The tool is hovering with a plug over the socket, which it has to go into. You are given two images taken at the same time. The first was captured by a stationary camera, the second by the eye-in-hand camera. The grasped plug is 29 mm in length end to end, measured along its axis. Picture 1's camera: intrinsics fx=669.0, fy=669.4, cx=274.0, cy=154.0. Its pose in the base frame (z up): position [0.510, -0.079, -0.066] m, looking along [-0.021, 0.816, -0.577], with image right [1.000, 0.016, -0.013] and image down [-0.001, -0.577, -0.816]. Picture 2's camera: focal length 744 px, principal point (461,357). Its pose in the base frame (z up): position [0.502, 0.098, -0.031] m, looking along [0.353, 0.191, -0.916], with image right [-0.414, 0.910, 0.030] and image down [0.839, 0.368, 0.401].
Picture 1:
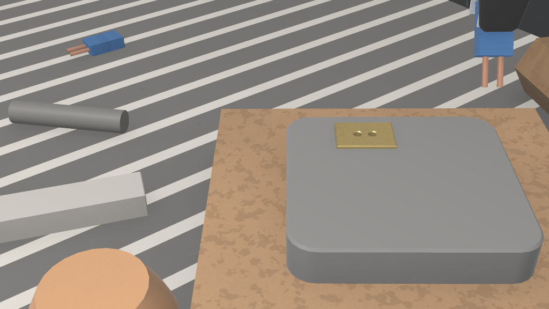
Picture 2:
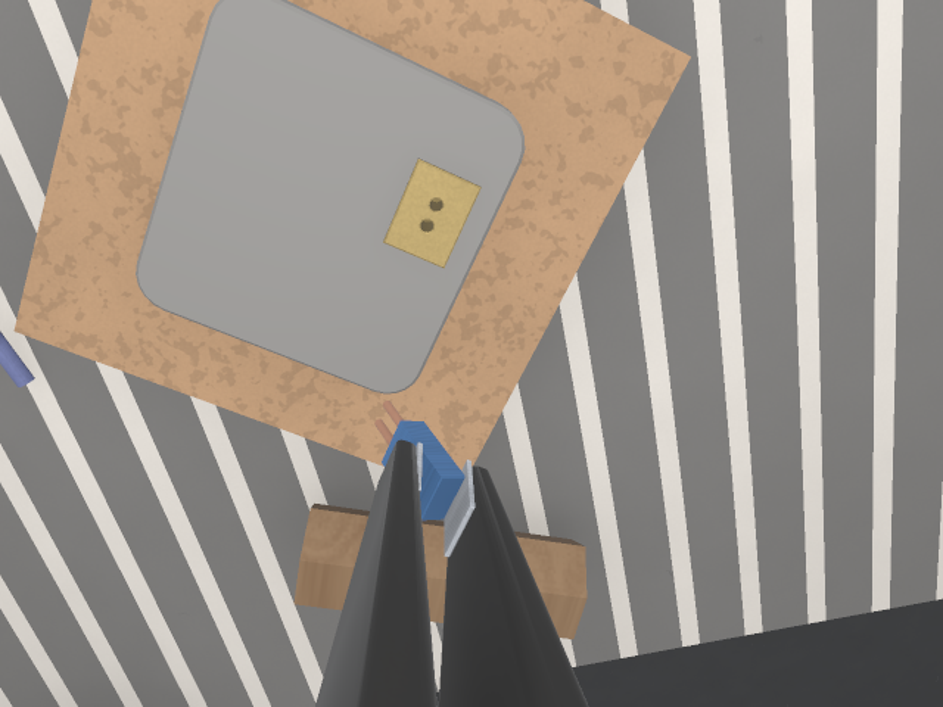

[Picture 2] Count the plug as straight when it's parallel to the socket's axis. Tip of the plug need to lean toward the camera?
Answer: No
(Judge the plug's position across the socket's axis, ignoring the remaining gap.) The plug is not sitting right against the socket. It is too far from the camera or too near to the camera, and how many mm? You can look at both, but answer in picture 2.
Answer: Too far from the camera, by 42.4 mm.
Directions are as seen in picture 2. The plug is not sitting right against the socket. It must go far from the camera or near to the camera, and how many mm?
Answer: Near to the camera, by 42.4 mm.
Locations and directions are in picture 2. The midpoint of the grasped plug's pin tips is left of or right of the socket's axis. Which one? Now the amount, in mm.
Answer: Left, 6.2 mm
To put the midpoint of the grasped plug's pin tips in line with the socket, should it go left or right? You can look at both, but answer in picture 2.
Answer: Right
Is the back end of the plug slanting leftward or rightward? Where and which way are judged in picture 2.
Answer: It slants rightward.
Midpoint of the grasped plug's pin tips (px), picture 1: (492,87)
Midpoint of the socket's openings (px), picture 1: (364,133)
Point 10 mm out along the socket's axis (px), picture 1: (366,108)
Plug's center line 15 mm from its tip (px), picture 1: (493,41)
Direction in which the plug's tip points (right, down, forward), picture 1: [0.00, 1.00, 0.08]
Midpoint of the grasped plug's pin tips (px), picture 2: (382,413)
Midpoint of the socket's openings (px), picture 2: (431,215)
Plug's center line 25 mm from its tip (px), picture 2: (434,486)
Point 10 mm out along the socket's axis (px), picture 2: (431,226)
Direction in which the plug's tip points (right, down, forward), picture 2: [-0.49, -0.54, 0.69]
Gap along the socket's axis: 14.2 mm
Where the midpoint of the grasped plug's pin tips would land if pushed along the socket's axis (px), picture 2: (386,385)
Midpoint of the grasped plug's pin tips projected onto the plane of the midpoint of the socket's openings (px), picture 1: (485,122)
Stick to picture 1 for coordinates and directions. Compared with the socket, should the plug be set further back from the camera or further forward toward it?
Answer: Further forward
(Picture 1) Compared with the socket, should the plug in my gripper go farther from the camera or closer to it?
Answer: It should go closer to the camera.
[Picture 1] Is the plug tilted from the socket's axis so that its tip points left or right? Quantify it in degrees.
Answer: Right, 7 degrees
